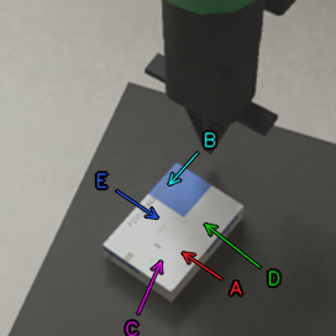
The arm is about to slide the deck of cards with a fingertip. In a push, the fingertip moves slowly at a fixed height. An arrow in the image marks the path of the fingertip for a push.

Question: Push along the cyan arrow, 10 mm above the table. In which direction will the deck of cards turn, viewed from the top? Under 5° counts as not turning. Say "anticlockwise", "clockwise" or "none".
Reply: anticlockwise
